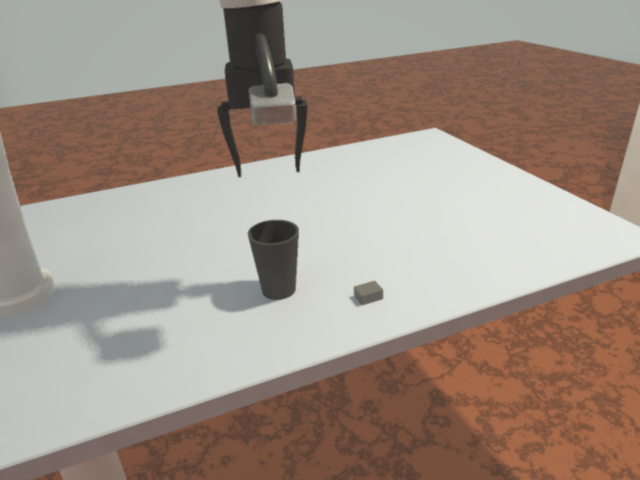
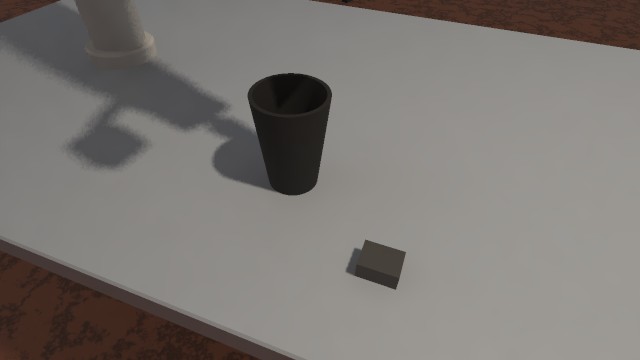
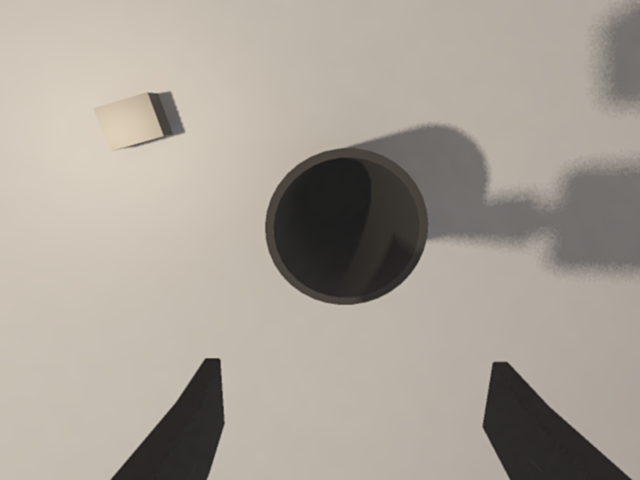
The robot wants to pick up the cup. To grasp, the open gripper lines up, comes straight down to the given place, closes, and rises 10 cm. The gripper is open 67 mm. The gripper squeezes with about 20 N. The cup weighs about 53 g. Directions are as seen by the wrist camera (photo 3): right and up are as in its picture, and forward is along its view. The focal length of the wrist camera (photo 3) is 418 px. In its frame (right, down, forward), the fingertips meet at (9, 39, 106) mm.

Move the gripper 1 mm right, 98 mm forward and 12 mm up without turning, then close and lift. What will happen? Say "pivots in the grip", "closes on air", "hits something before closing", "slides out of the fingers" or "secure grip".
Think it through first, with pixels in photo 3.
Open fingertips: (272, 293) and (409, 295)
Their height above the table: 66 mm
Way in: clear.
The fingers overlap it by 25 mm from their tips.
They meet a corner or a slope.
That's too steep for friction to hold.
Answer: slides out of the fingers

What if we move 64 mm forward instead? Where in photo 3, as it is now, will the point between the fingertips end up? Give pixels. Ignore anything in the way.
(342, 336)

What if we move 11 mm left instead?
(310, 394)
